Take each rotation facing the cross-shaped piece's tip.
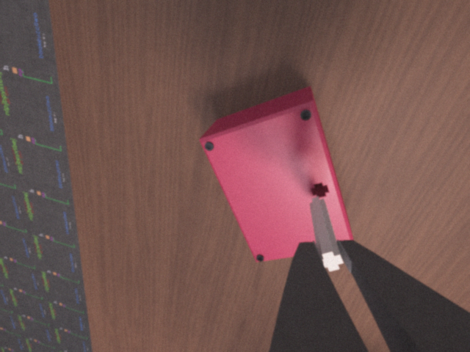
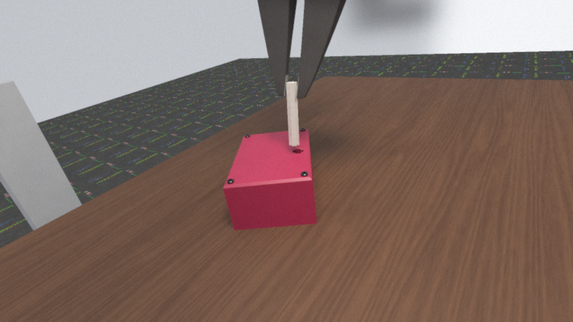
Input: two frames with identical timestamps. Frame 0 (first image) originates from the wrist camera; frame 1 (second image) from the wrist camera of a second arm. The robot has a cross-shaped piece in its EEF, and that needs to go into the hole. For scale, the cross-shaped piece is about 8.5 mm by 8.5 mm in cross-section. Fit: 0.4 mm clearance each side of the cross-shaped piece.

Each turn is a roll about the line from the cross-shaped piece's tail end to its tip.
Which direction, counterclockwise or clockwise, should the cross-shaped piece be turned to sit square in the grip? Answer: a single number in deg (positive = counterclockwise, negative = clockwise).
+21
